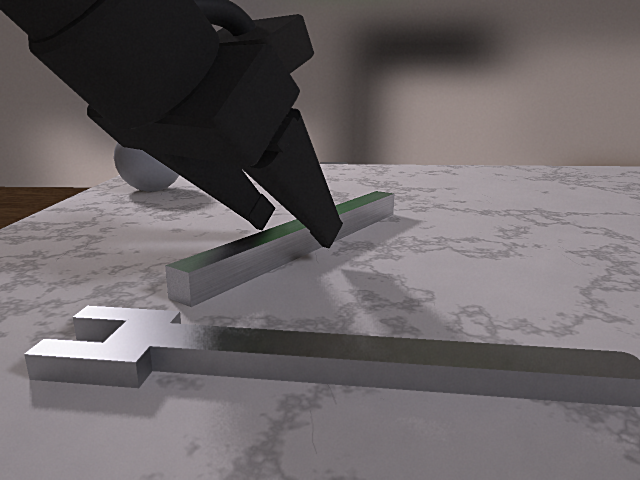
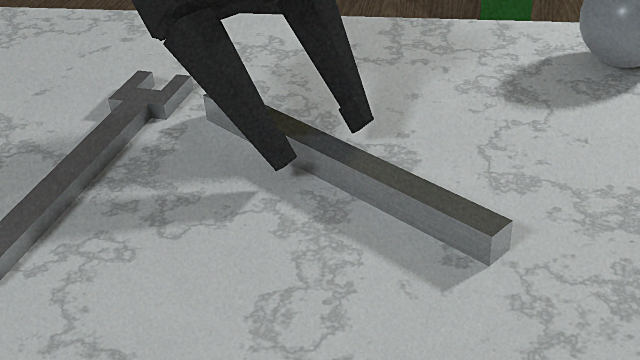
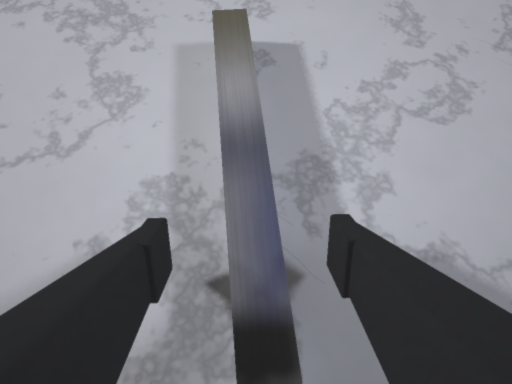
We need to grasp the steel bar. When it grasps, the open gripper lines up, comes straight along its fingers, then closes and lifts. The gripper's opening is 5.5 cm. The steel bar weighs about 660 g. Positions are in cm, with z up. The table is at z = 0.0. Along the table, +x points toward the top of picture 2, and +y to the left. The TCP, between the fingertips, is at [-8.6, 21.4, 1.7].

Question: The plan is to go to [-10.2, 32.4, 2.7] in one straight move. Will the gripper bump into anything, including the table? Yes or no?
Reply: Yes
